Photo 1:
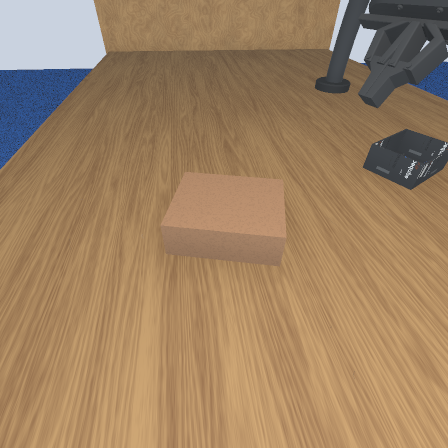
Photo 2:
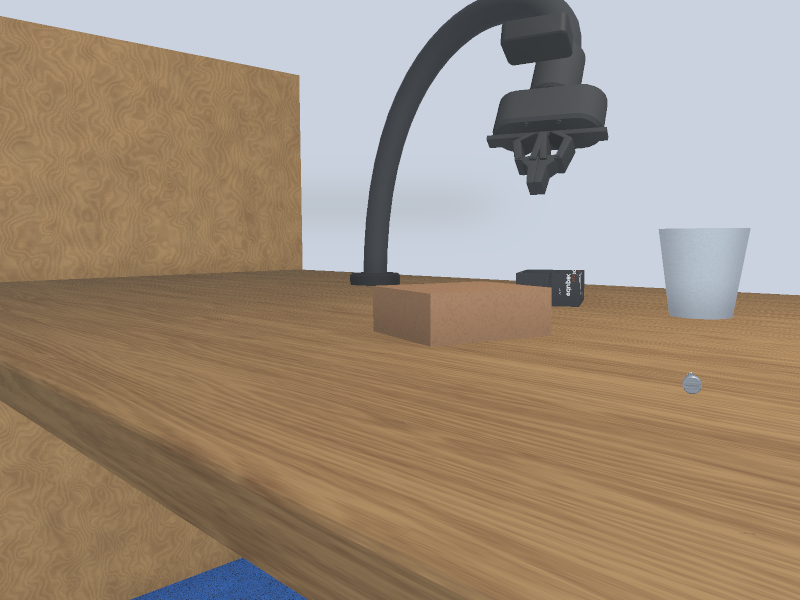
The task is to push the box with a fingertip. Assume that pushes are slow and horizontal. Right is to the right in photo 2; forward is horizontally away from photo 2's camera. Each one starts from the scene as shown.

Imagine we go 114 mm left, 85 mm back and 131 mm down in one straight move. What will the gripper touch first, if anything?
The box

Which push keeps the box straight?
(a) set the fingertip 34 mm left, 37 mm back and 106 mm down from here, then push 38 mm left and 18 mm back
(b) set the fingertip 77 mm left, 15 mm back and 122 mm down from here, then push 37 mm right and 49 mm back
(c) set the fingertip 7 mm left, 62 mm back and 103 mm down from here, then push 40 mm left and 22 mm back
(c)

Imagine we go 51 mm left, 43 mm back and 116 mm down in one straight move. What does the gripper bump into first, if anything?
The box
